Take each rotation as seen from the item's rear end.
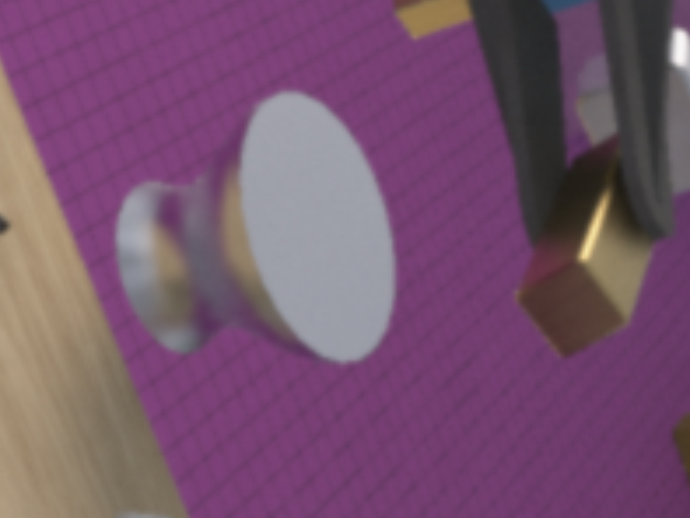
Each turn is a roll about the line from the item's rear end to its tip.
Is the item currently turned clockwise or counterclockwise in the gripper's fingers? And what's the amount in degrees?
Clockwise, 13°

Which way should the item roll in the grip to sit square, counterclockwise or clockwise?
Counterclockwise
